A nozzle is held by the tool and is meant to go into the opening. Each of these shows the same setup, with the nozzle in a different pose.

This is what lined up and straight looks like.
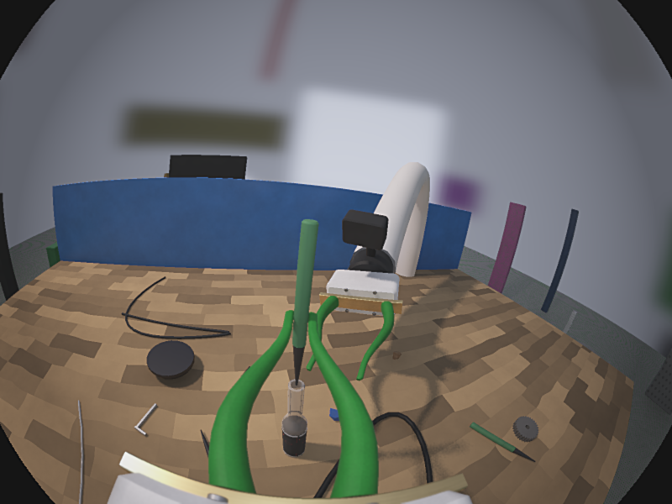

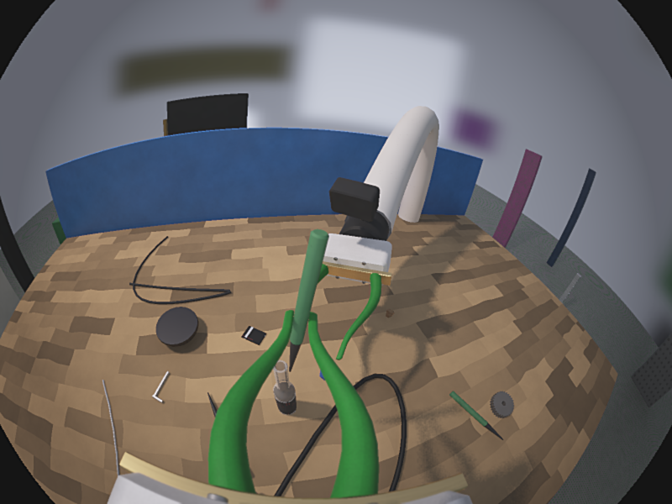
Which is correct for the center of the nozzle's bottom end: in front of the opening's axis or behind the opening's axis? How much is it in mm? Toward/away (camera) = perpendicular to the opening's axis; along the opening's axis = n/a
In front, 10 mm
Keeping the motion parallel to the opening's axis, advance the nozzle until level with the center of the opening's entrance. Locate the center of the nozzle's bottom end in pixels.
(290, 376)

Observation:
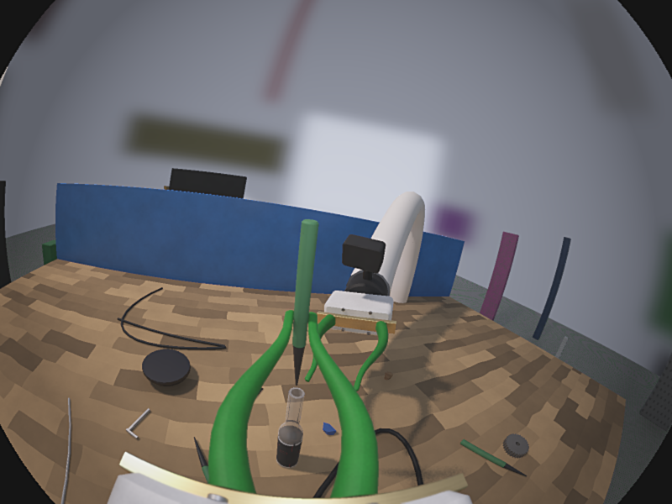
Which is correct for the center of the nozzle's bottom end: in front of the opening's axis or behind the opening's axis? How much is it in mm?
In front, 3 mm
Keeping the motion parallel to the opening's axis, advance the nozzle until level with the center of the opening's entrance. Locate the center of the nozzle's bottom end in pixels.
(295, 395)

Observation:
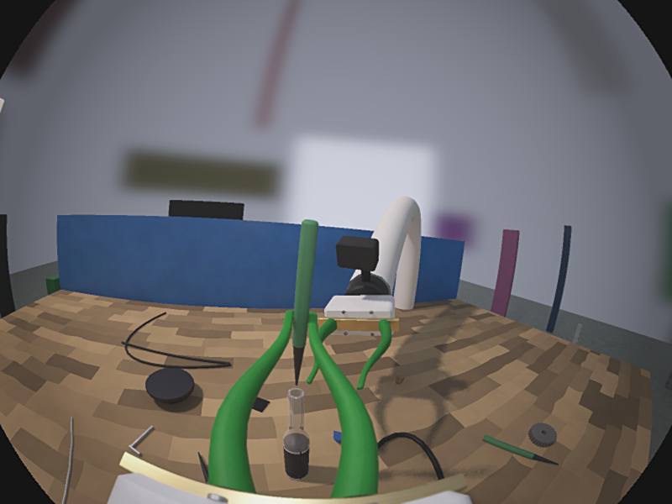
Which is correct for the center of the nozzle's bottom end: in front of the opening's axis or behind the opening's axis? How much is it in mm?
Behind, 4 mm
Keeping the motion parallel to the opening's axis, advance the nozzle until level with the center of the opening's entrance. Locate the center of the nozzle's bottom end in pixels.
(296, 389)

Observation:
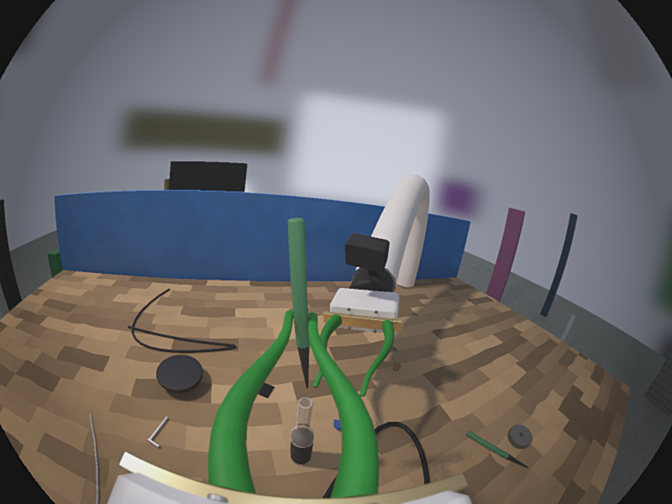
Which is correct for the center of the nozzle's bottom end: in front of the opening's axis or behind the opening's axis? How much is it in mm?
In front, 5 mm
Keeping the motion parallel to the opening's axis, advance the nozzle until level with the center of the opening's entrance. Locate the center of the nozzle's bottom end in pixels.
(305, 407)

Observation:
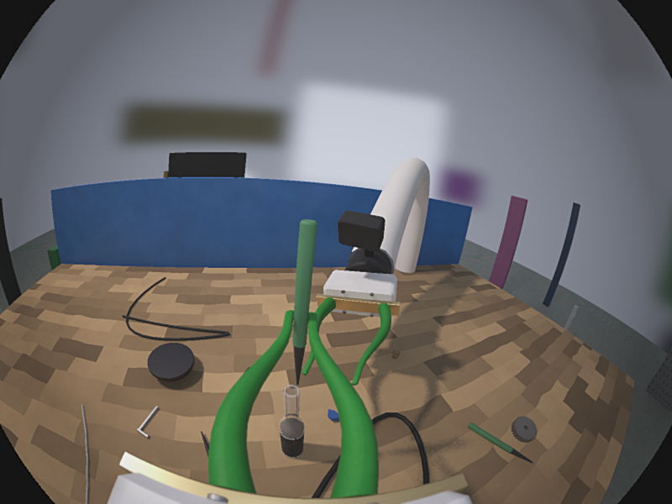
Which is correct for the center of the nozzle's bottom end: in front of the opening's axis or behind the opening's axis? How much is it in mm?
Behind, 2 mm
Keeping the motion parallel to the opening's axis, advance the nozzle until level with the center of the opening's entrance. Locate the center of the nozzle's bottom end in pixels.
(297, 388)

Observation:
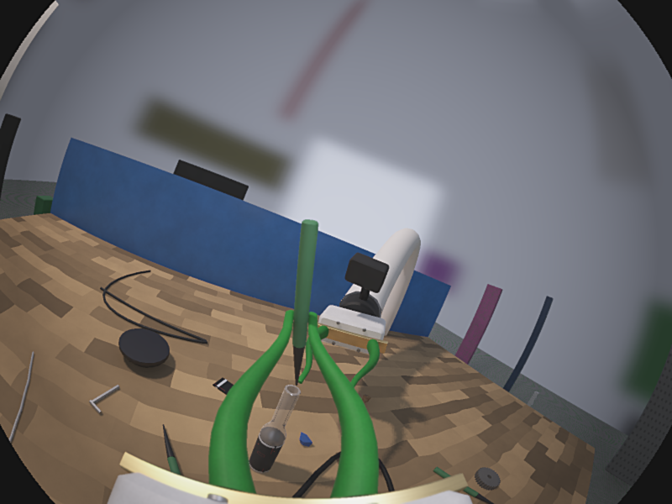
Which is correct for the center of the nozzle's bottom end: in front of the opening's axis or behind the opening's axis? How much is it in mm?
In front, 1 mm
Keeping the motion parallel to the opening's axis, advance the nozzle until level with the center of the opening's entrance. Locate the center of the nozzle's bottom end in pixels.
(293, 391)

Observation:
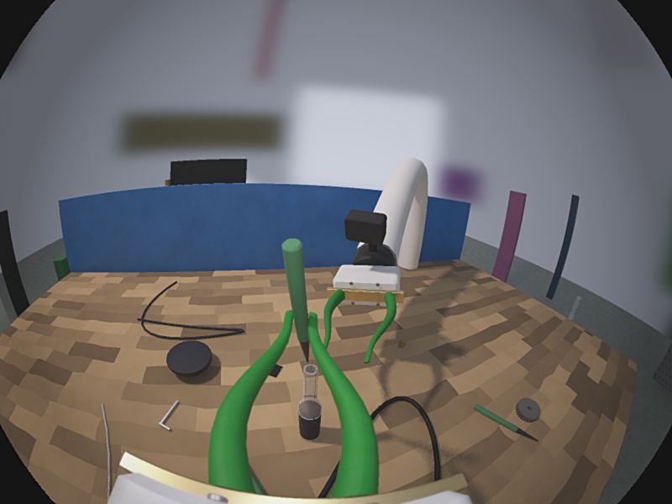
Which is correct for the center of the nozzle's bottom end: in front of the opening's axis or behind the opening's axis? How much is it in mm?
0 mm
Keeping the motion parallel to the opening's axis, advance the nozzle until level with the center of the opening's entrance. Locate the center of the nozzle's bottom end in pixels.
(307, 369)
